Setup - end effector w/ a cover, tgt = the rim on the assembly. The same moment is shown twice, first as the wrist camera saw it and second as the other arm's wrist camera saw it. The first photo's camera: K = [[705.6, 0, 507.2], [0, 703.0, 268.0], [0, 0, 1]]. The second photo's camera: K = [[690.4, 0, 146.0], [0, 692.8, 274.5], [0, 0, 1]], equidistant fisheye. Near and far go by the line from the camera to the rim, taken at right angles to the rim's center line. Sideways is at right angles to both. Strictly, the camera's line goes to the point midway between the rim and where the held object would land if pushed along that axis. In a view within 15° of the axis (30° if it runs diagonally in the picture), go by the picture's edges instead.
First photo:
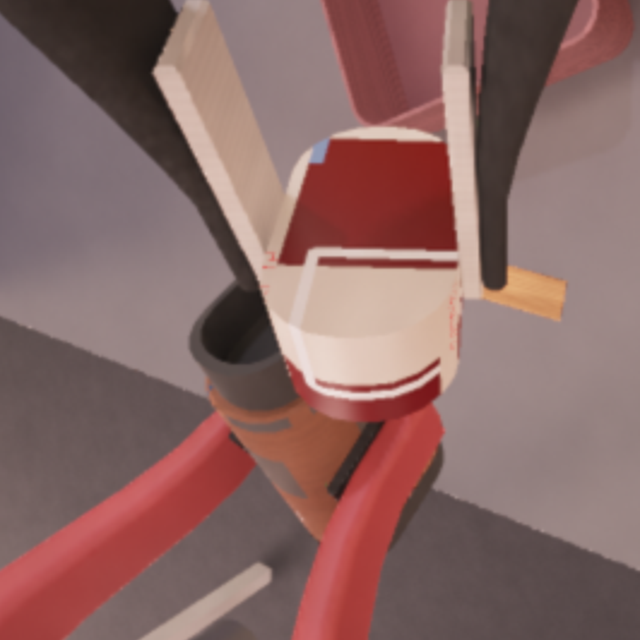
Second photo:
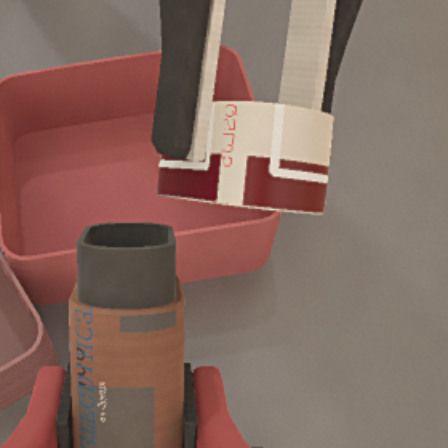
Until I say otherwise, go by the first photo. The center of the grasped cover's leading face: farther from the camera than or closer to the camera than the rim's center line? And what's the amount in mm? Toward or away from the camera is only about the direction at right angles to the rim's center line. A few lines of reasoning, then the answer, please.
The first photo: leading end at (383, 307), rim at (281, 291)
The second photo: leading end at (236, 203), rim at (127, 234)
Let g be the gap along the axis, d the offset away from the first photo's camera, and s the offset to the right in the first photo
s ≈ 12.5 mm
In the first photo it looks -8.0 mm out along the axis: 0.71 g + 0.7 d - 0.05 s = -8.0
In the second photo it looks 5.6 mm out along the axis: 0.99 g + 0.09 d + 0.12 s = 5.6
Solving: g = 5.6 mm, d = -16.2 mm
So: Closer, 16.2 mm
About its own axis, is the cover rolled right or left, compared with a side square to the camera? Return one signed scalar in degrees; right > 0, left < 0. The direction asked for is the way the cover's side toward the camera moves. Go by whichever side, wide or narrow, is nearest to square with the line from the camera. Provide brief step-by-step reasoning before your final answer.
Across its leading end, its midline runs from (303, 304) to (462, 309)
Square to the camera, that would run from (302, 319) to (461, 295)
So it's rolled about 13° left
So: -13
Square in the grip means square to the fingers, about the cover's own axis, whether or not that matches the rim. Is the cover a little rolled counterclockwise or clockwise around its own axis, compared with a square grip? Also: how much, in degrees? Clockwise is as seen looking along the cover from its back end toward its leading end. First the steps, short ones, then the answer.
Across its leading end, its midline runs from (303, 304) to (462, 309)
Square in the fingers, that would run from (303, 305) to (462, 308)
So it's rolled about 0°
So: 0°
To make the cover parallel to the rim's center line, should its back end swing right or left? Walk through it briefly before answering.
Leading end at (383, 307)
10 mm back along its center line: (376, 258)
If it were straight, that would be at (366, 259)
The difference has a component of 8.9 px right
At about 7.8 px/mm, that's 8.9 / 7.8 = 1.1 mm
Its back end leans asin(1.1 / 10) = 6° that way, so its leading end points left
So: Left
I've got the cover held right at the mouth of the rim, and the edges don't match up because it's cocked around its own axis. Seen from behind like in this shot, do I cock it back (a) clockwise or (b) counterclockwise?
a
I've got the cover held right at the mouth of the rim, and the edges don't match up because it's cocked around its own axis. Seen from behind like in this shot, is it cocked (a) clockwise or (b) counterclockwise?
b
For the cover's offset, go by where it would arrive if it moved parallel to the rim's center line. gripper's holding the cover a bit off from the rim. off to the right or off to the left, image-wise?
to the right
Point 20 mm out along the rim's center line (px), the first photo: (234, 197)
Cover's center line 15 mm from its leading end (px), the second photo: (244, 123)
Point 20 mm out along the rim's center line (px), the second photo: (127, 125)
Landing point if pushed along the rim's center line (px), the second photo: (235, 233)
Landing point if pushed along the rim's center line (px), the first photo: (391, 330)
